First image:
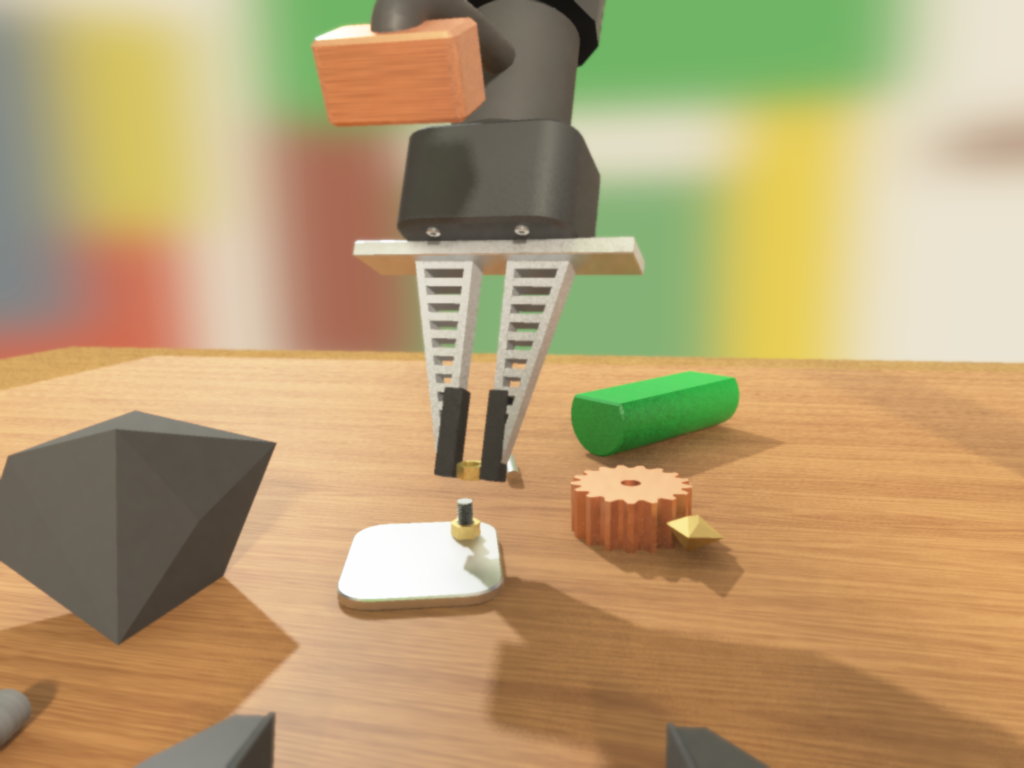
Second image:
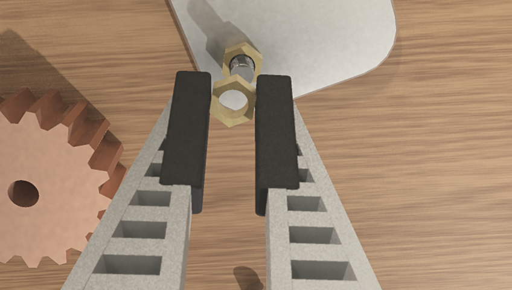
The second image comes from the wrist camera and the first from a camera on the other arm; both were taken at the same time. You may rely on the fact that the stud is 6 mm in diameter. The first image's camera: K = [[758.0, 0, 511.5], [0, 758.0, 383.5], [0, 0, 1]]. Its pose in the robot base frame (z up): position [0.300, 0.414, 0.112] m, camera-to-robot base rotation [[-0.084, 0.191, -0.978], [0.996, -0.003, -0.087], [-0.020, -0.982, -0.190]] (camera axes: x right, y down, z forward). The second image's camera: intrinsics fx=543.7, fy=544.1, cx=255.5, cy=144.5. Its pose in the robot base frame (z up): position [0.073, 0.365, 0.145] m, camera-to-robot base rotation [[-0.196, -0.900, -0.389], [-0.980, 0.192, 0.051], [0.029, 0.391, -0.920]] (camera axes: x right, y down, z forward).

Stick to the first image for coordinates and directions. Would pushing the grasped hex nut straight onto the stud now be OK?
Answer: Not yet. Shift the grasped hex nut 2.8 mm left and 1.6 mm toward the camera. Then push it straight on.

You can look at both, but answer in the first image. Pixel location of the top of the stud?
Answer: (464, 501)

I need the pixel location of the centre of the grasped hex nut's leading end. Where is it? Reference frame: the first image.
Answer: (471, 477)

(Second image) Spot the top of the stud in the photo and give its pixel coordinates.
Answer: (242, 75)

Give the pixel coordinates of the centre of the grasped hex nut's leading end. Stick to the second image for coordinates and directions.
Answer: (233, 96)

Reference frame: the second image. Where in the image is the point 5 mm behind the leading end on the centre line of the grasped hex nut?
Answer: (232, 104)

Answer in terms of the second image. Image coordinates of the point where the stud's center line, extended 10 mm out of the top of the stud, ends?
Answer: (242, 88)

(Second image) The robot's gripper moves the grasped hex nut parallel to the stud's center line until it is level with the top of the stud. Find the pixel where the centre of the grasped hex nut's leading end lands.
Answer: (233, 85)

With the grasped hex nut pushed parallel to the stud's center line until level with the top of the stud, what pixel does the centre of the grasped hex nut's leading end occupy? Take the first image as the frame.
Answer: (472, 499)
